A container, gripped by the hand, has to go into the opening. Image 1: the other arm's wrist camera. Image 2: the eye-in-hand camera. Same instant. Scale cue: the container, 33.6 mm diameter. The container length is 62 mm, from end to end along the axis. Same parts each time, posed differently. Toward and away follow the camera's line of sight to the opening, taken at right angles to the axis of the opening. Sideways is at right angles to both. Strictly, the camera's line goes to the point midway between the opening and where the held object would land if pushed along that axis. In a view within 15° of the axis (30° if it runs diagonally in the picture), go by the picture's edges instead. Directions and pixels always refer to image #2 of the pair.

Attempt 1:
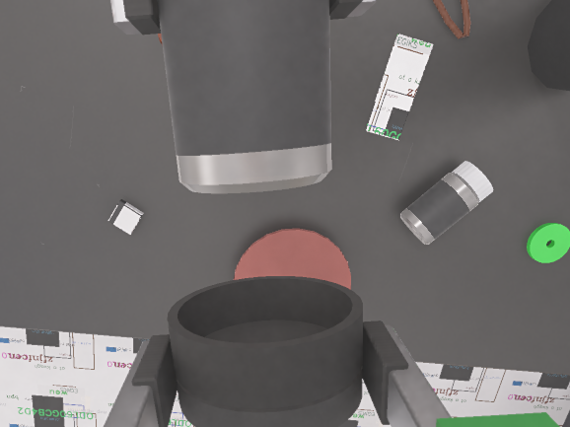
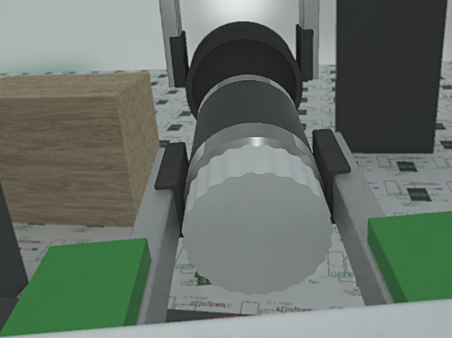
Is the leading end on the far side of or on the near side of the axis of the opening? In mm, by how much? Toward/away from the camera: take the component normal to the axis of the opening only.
0.0 mm
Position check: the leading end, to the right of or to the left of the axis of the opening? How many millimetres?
0.0 mm
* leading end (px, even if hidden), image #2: [247, 120]
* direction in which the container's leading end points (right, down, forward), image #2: [-0.02, -0.40, 0.92]

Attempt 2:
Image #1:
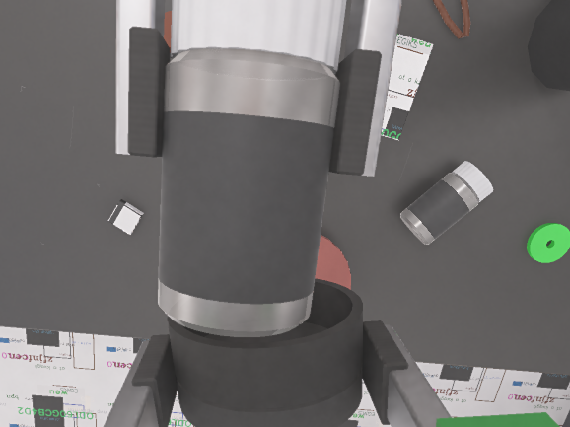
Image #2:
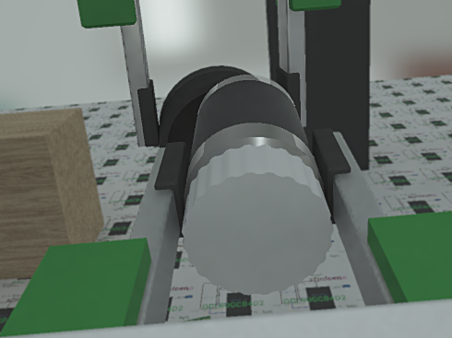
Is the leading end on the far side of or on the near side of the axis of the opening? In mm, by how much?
6.9 mm to the near side
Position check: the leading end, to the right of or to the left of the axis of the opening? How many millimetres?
9.8 mm right
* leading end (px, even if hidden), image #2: [247, 120]
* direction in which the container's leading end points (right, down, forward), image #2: [-0.02, -0.40, 0.92]

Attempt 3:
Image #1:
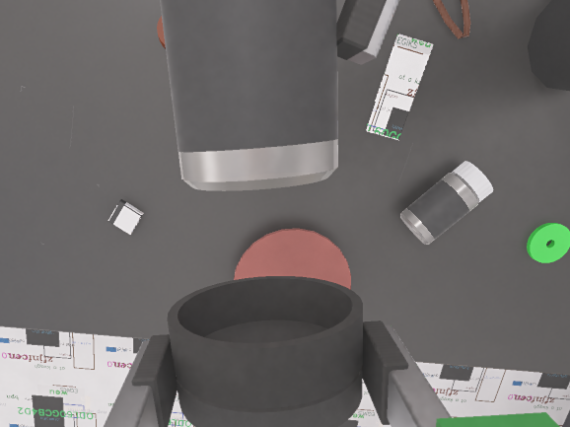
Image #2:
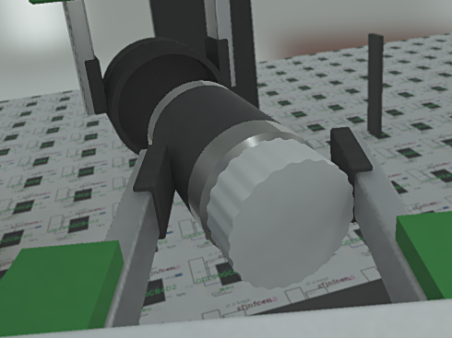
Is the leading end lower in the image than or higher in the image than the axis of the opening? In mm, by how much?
2.5 mm higher
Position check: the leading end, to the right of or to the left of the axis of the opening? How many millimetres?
1.1 mm left
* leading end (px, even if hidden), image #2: [195, 127]
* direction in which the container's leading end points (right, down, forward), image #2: [-0.43, -0.33, 0.84]

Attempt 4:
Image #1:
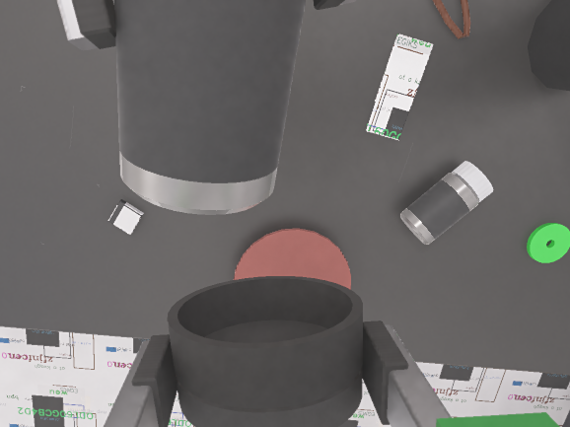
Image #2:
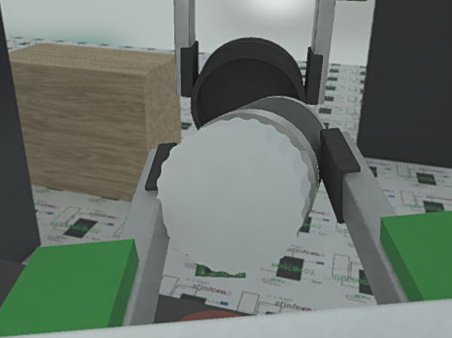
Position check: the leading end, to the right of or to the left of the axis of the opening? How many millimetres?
12.7 mm right
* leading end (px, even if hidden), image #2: [279, 144]
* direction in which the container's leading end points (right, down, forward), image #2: [0.26, -0.14, 0.96]
